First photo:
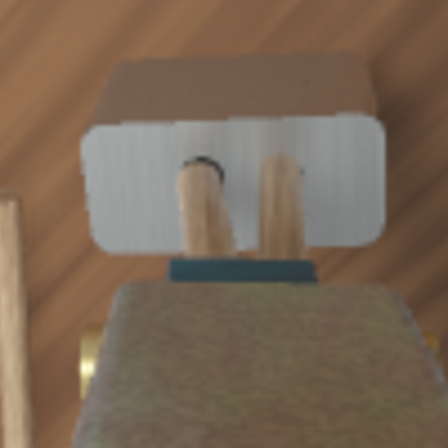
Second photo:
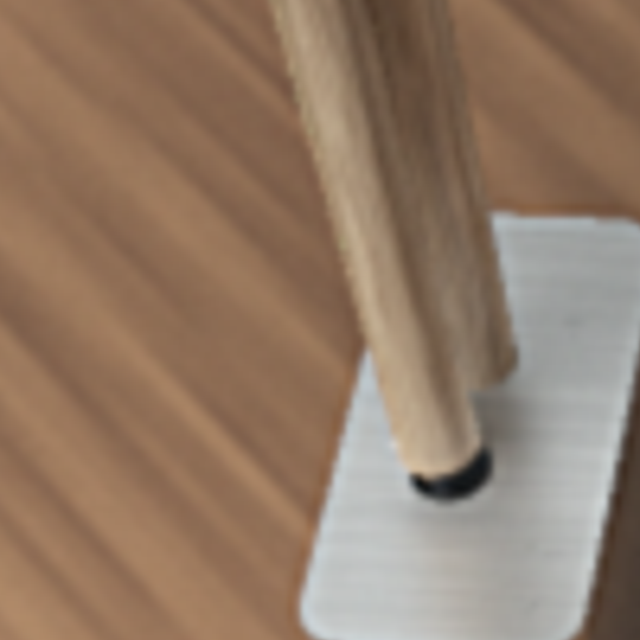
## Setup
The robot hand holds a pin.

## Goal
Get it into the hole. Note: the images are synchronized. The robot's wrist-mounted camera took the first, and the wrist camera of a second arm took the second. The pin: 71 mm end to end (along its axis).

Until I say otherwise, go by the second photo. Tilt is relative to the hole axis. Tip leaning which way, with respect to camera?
Toward the camera.

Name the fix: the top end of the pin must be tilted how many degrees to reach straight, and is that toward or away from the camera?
9 degrees toward the camera

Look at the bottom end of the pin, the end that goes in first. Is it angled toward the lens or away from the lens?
toward

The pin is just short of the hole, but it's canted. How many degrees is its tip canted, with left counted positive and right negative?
-2°

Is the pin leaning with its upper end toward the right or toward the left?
Its upper end is leaning toward the left.
